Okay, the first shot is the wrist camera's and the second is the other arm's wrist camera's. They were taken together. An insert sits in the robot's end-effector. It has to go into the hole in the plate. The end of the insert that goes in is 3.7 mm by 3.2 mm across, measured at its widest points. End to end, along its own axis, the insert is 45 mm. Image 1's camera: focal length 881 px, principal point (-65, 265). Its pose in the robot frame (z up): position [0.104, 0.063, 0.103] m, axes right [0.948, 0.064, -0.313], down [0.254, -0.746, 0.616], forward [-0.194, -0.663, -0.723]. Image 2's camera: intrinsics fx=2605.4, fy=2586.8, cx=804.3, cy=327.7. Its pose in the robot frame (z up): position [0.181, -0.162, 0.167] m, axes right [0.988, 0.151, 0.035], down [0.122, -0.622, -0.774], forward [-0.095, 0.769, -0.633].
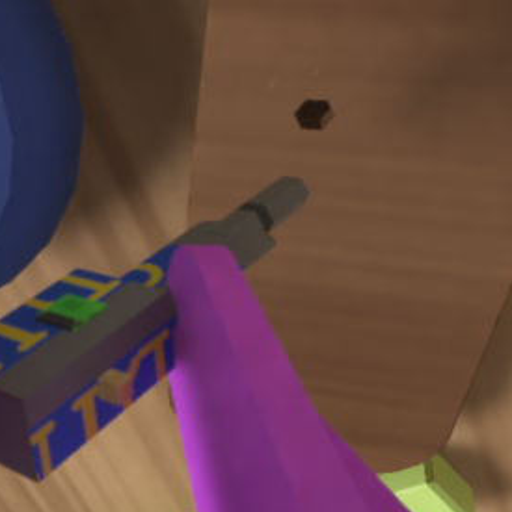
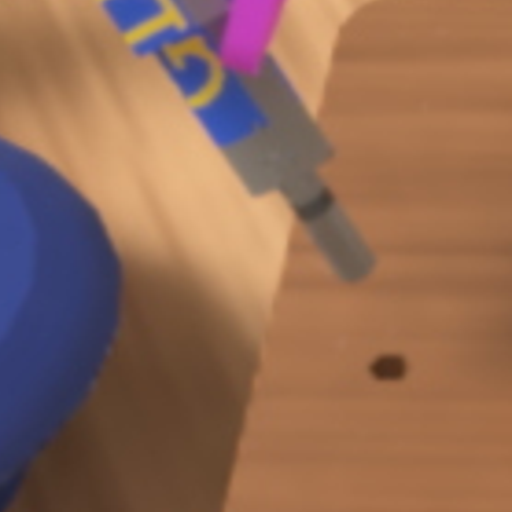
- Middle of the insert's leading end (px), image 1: (292, 191)
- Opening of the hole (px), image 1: (314, 115)
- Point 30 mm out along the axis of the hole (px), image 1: (313, 291)
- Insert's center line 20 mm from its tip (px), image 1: (179, 275)
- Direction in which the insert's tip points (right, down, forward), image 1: [0.72, -0.42, 0.56]
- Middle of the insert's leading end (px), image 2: (359, 272)
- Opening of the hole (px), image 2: (390, 367)
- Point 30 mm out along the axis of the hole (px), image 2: (366, 99)
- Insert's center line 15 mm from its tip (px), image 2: (269, 139)
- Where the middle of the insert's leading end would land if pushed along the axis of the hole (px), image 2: (369, 379)
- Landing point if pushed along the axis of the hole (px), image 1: (295, 127)
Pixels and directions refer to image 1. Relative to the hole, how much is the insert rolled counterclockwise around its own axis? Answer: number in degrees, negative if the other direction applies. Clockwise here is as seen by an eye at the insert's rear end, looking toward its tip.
12
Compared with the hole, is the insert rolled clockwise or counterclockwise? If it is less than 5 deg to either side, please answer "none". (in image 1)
Counterclockwise
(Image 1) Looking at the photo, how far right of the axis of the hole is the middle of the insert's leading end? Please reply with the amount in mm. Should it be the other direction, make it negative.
-1.9
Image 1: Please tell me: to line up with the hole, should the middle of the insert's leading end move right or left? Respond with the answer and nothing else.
Right
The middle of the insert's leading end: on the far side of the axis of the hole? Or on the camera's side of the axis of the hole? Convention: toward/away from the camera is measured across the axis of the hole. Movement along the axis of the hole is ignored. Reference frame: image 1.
Far side
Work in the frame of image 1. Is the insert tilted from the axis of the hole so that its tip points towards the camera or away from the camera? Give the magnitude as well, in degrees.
10 deg away
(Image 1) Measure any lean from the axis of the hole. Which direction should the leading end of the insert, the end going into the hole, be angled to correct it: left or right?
left
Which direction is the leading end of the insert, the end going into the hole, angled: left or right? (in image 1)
right
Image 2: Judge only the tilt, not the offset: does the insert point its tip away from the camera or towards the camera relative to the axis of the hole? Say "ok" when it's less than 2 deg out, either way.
Towards
